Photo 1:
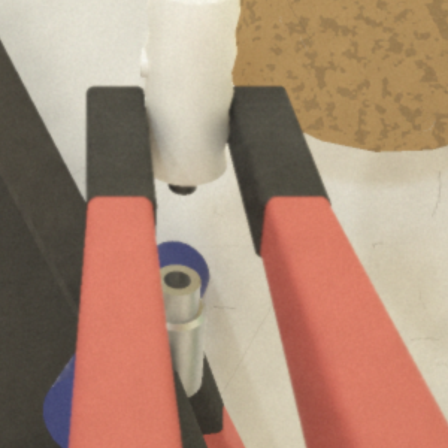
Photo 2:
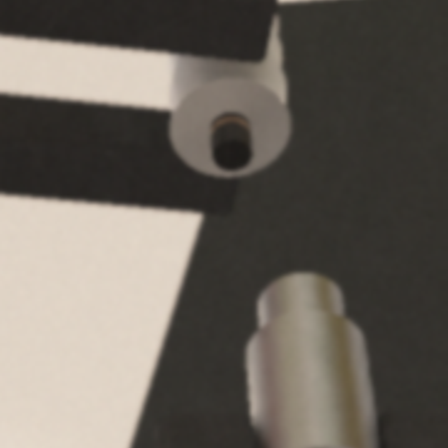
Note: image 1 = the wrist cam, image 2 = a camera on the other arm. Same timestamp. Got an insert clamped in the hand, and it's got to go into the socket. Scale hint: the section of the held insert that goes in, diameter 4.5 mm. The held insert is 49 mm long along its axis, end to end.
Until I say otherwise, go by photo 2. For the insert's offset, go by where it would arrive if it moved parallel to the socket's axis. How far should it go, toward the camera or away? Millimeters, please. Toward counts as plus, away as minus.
-1 mm
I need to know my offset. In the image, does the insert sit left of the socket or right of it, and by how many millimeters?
Left of it, 5 mm
